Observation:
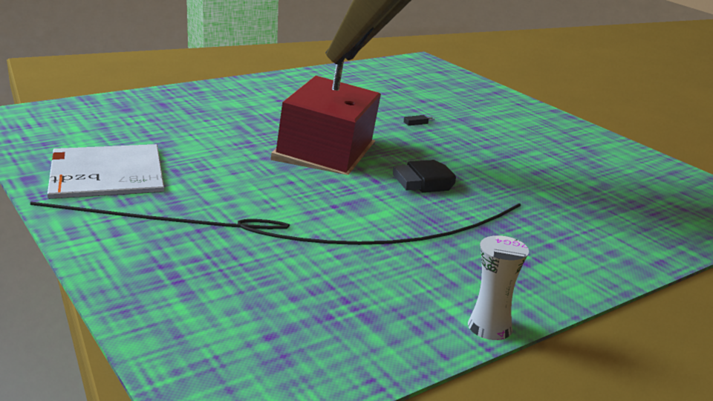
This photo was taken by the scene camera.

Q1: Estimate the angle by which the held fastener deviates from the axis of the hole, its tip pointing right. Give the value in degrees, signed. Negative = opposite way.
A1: 0
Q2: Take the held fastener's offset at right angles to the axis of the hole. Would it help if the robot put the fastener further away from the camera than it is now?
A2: No
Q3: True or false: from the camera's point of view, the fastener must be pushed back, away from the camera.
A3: False
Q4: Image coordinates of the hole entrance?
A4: [350, 103]
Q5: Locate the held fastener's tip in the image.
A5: [335, 89]
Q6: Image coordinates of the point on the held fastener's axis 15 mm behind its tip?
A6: [339, 68]
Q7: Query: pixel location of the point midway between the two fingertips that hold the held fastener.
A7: [339, 56]
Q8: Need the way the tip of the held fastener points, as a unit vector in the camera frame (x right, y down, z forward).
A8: [-0.17, 0.87, 0.47]
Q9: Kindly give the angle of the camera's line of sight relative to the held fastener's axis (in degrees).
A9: 70 deg
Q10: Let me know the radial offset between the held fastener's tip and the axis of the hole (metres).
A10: 0.0122 m
